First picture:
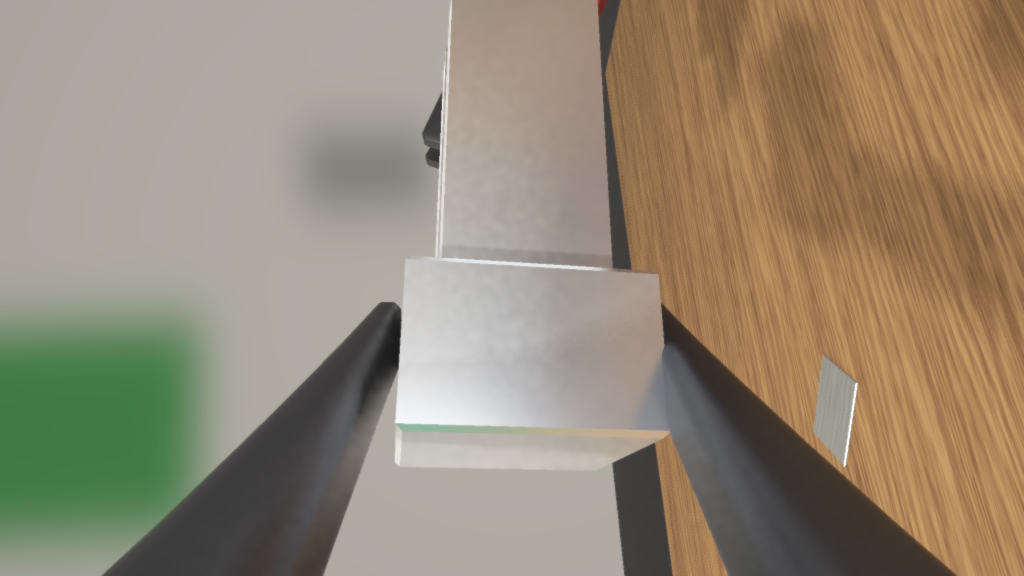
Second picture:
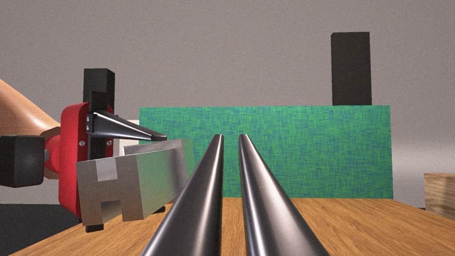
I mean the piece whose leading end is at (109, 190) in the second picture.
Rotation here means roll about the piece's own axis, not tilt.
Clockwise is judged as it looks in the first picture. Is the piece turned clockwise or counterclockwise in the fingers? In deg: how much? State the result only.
clockwise, 8.8°
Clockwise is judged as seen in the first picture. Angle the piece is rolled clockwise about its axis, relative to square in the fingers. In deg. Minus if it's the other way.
8.8
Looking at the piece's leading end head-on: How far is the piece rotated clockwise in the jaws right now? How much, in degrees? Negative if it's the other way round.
-8.8
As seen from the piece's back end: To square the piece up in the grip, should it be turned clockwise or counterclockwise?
counterclockwise
